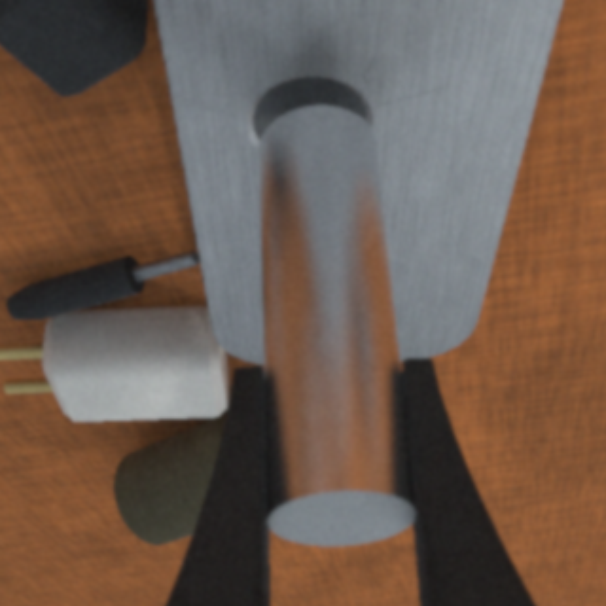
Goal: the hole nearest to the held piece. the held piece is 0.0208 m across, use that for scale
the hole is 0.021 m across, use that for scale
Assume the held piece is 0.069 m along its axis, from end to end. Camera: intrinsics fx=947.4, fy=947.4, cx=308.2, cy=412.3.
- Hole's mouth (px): [309, 125]
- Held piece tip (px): [317, 150]
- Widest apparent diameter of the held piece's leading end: 118 px
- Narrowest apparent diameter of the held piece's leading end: 85 px
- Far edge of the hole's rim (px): [312, 165]
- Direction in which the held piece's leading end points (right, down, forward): [-0.04, -0.88, 0.47]
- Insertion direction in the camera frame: [-0.04, -0.88, 0.47]
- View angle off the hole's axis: 45°
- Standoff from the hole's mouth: 10.0 mm
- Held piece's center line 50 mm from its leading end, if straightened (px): [332, 400]
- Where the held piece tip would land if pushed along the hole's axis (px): [315, 108]
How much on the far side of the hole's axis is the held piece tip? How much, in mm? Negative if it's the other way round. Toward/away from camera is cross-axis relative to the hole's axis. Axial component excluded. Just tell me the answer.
-3.9
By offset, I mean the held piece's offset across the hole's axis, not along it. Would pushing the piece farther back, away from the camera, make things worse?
No
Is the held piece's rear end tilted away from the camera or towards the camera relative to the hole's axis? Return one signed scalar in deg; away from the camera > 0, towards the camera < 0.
0
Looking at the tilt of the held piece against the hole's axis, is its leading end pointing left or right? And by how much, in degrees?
0°
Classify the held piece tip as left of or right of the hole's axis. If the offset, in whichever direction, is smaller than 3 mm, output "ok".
ok
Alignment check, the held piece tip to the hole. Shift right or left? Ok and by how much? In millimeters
Left, 1.2 mm
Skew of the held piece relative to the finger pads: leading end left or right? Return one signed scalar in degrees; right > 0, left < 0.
-1
